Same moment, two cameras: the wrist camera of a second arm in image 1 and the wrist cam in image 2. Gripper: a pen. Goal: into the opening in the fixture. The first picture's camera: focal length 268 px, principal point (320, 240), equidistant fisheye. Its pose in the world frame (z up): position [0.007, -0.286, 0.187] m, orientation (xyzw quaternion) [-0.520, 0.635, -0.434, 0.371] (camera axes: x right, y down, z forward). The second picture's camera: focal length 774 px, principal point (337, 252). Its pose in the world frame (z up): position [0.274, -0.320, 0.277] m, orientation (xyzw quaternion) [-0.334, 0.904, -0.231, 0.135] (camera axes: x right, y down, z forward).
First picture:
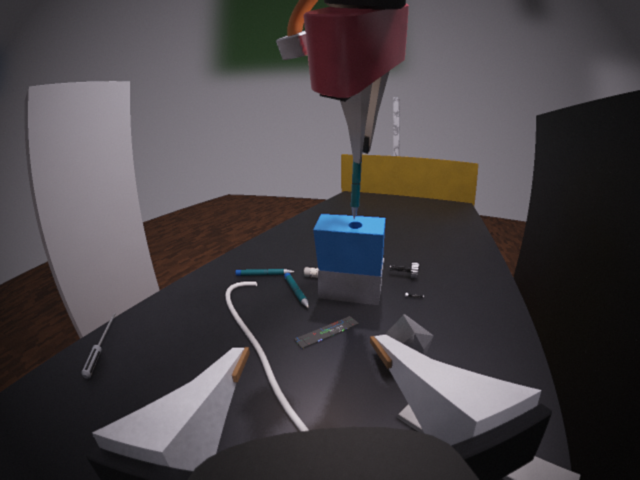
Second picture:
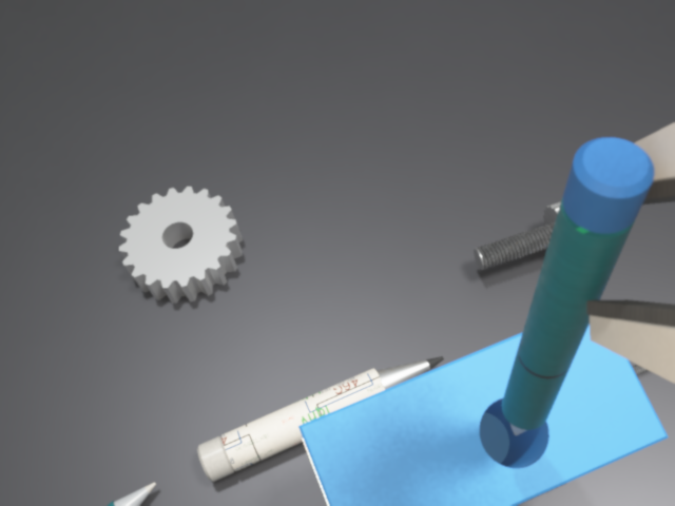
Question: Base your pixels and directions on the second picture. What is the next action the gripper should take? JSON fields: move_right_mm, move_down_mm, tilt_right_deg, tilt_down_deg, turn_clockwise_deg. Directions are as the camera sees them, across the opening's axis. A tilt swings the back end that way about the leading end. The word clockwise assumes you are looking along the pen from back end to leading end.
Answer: {"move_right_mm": 1.3, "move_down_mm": -0.7, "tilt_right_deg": 4, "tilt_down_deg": 17, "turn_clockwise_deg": 0}
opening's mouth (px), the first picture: (355, 225)
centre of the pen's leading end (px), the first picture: (354, 219)
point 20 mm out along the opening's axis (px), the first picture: (355, 210)
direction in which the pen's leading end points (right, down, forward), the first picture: [-0.03, 0.94, 0.33]
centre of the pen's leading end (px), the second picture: (516, 433)
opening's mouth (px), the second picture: (514, 432)
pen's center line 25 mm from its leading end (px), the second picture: (532, 389)
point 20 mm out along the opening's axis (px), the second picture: (535, 426)
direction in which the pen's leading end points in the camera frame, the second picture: [0.06, 0.55, 0.83]
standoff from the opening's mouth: 7.5 mm
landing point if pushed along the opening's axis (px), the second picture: (508, 435)
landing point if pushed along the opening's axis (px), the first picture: (354, 225)
